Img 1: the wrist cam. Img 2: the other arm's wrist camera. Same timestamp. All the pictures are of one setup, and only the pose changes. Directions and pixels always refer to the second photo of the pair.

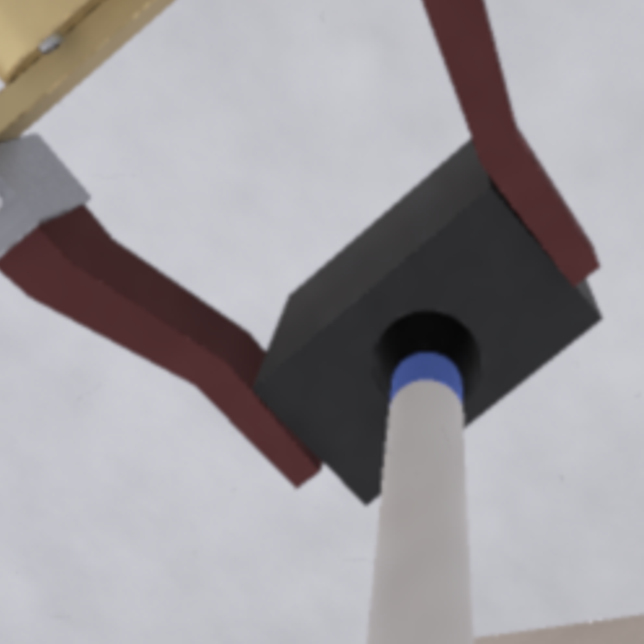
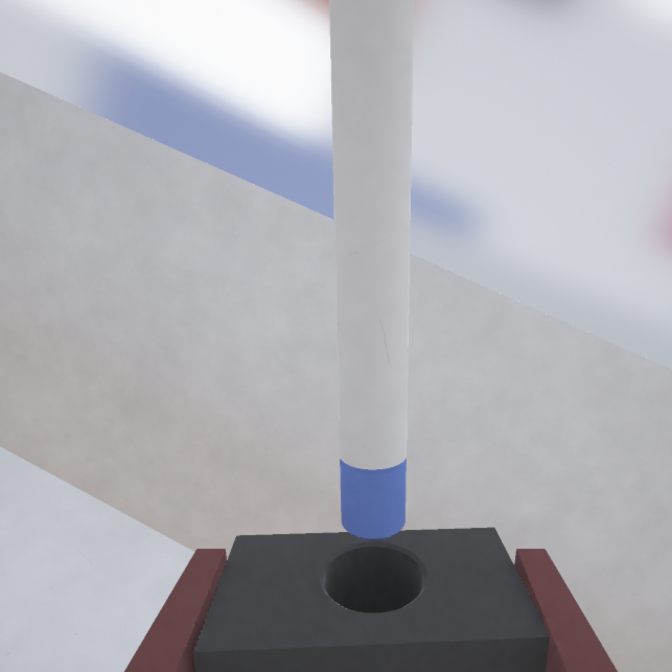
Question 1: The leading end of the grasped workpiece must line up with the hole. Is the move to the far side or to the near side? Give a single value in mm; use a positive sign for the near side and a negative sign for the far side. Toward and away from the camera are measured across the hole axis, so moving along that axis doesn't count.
0.0
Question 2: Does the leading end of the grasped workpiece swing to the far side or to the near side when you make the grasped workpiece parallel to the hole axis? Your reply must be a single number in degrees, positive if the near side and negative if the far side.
0
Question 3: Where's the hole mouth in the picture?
[373, 573]

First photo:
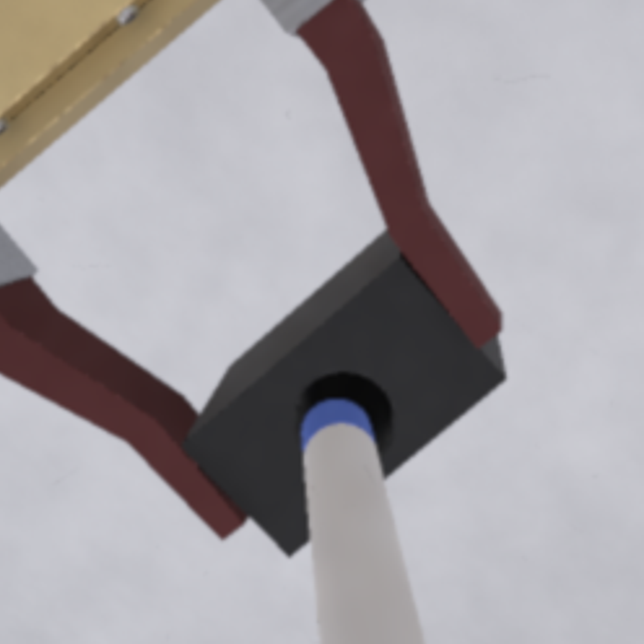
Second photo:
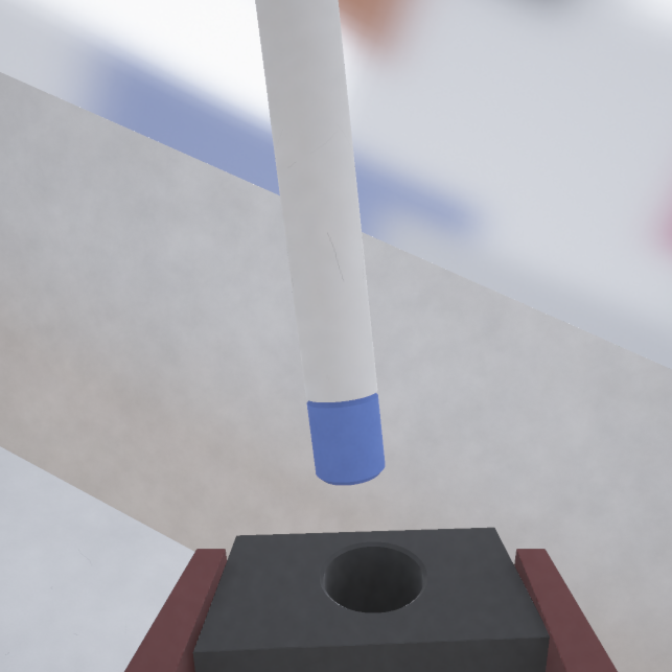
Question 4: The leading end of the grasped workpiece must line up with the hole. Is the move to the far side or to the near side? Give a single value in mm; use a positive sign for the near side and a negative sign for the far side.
-4.4
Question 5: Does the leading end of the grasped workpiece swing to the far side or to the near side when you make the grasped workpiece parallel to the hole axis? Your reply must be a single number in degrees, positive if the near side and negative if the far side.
-5
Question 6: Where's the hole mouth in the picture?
[373, 573]

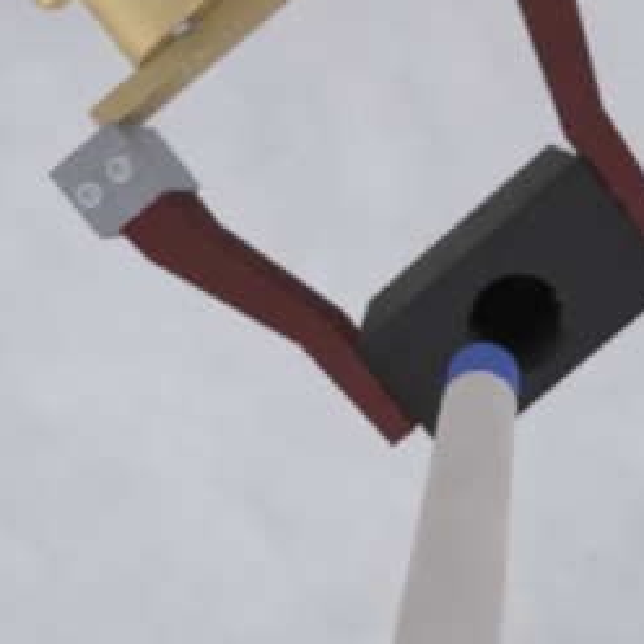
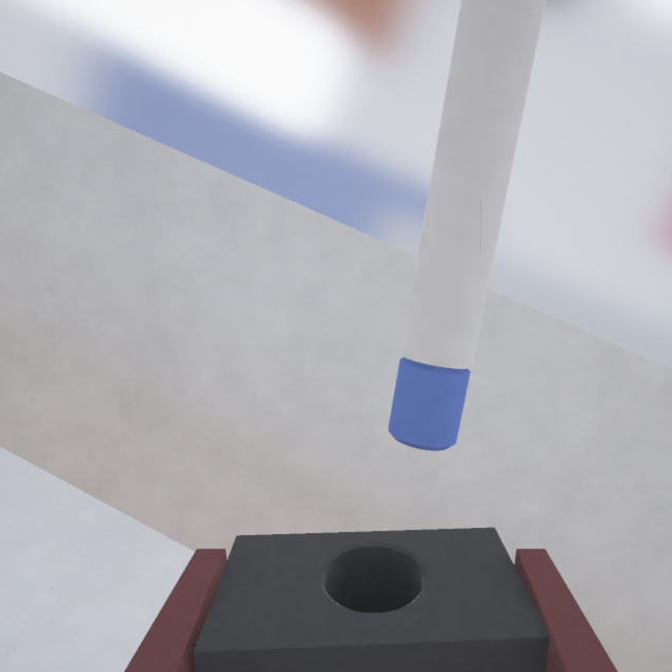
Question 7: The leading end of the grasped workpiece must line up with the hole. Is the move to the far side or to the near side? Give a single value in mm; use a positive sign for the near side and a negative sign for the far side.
-1.7
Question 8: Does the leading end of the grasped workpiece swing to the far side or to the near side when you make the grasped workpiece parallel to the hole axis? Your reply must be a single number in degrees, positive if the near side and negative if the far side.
-4
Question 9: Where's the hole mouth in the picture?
[373, 573]

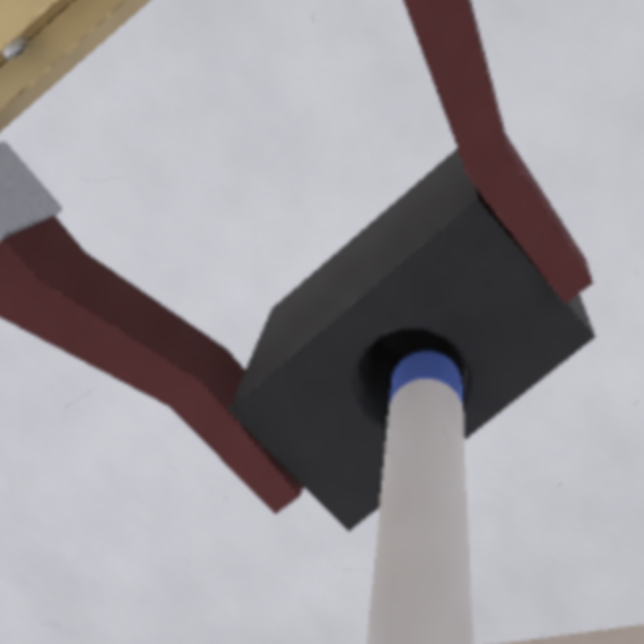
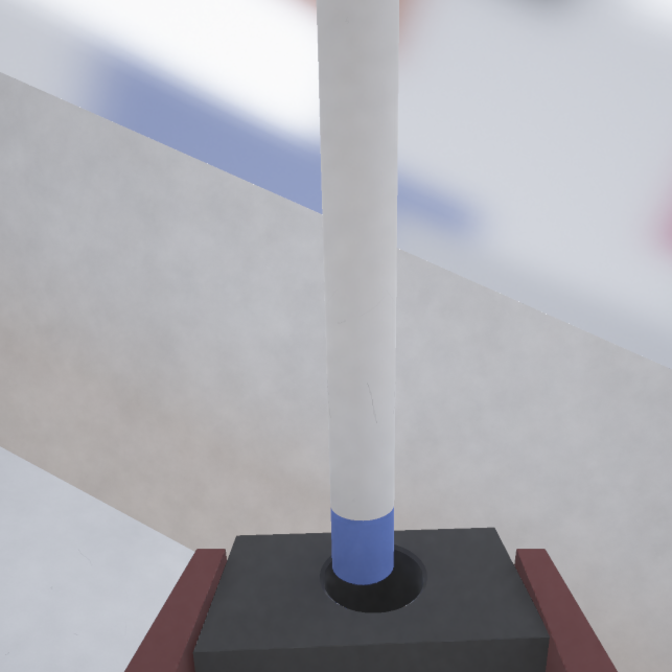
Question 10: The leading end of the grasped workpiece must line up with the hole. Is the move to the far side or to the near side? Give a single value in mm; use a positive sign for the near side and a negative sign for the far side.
1.6
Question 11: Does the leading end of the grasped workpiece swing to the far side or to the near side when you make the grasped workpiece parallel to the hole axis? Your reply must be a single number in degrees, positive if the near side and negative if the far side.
0
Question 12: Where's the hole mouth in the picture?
[373, 573]

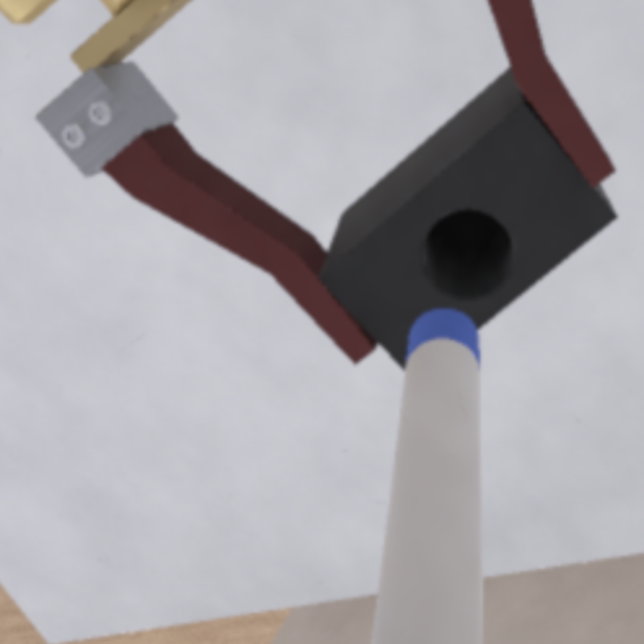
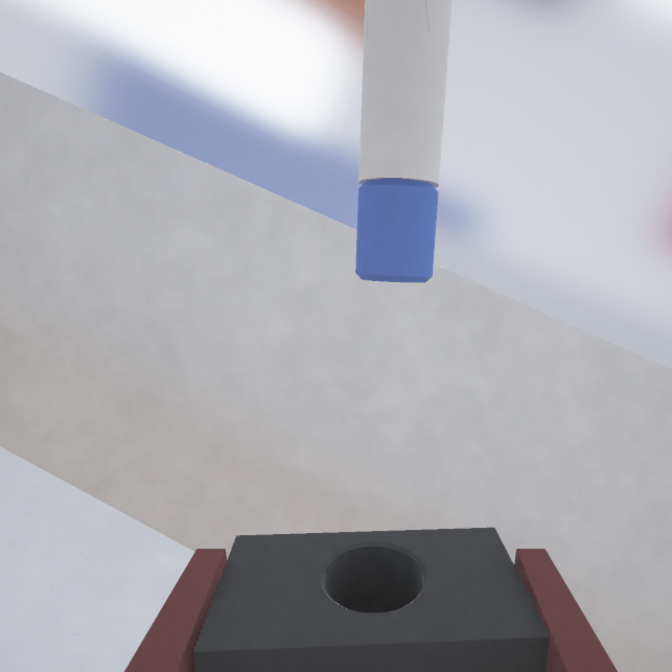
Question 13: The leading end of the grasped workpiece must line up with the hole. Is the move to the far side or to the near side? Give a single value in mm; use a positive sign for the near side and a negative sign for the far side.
-3.3
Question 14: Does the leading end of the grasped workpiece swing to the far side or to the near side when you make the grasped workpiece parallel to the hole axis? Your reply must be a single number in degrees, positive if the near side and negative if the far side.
-2
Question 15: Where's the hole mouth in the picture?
[373, 573]

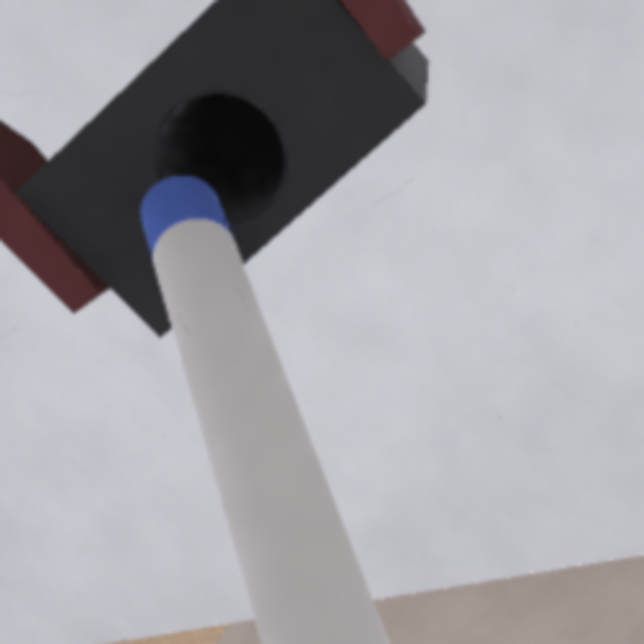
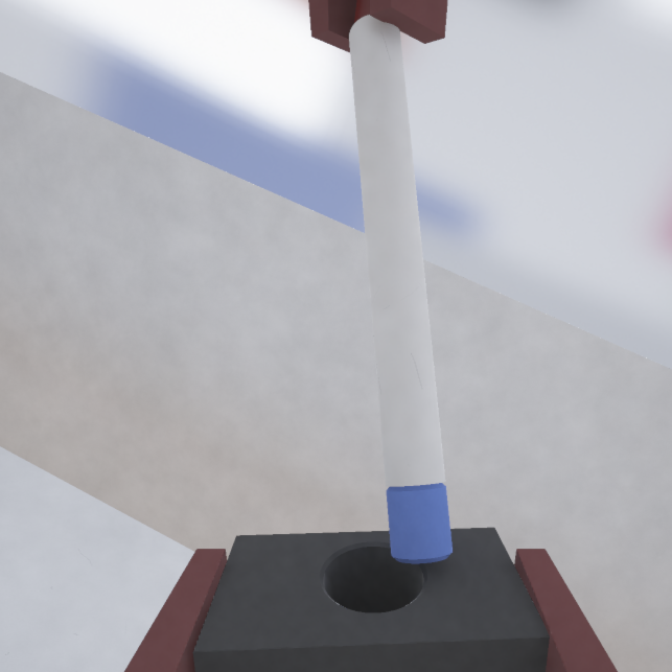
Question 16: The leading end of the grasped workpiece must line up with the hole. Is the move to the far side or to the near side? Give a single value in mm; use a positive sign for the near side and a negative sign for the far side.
2.4
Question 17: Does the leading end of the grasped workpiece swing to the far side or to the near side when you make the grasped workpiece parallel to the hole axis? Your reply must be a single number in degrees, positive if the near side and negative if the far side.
-25
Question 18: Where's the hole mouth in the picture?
[373, 573]
